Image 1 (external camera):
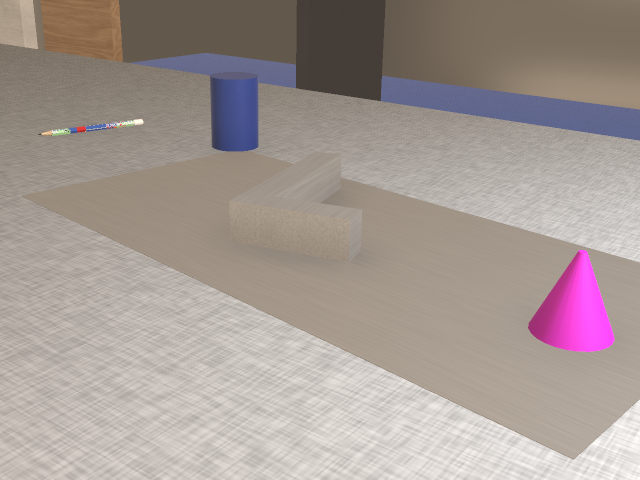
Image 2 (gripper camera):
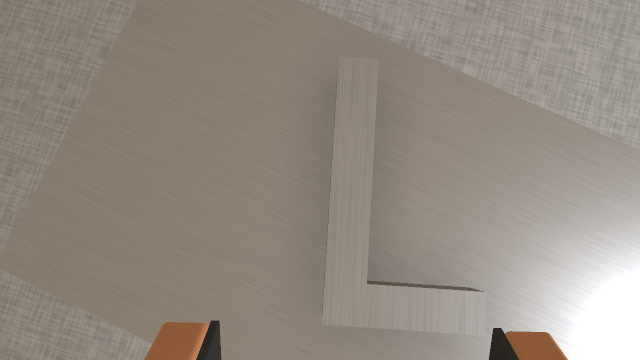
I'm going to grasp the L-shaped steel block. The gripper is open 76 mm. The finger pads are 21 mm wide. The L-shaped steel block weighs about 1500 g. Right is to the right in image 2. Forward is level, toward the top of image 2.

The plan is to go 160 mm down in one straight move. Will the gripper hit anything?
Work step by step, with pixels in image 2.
Path of the gripper's tip: (354, 354) to (337, 297)
Height above the table: 188 mm to 28 mm
After 153 mm, a finger hits the L-shaped steel block at (405, 315).
Answer: Yes
